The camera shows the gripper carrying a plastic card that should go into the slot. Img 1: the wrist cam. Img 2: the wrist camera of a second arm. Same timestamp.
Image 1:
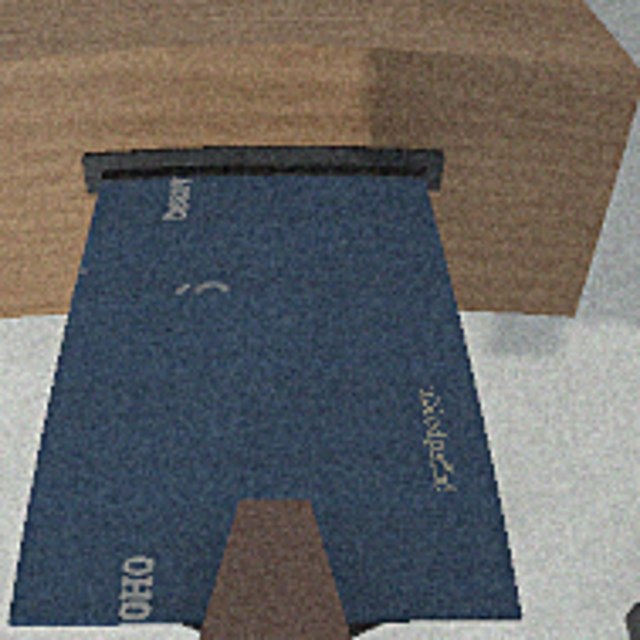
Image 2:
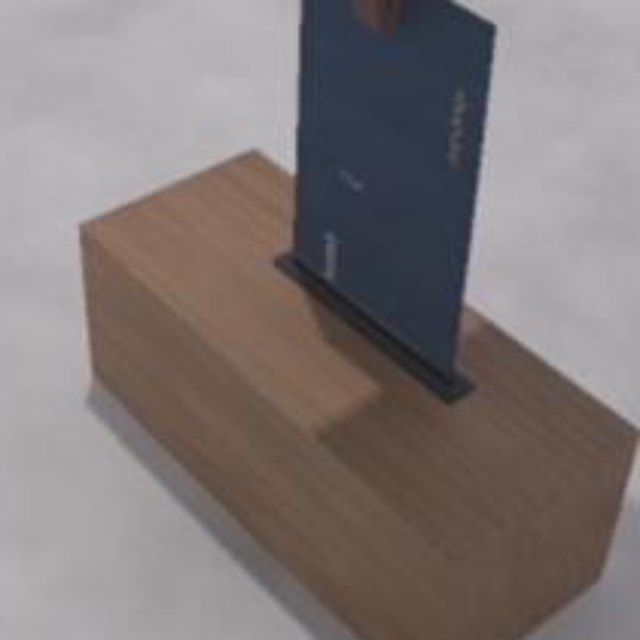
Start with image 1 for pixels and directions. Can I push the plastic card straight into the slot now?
Yes. It's lined up and straight, so slide it straight in.
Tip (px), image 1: x=262, y=177
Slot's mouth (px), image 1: x=263, y=168
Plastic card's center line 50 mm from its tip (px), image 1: x=263, y=377
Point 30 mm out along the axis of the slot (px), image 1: x=262, y=270
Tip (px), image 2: x=369, y=309
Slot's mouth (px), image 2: x=369, y=319
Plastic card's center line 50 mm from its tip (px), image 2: x=383, y=125
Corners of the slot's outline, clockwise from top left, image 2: x=290, y=261, x=296, y=258, x=455, y=382, x=448, y=386
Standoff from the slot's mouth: 3.0 mm
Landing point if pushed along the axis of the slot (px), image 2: x=368, y=319
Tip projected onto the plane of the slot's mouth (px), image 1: x=262, y=168
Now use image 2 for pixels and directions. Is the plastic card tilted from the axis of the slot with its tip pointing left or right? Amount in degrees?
Left, 0.2 degrees
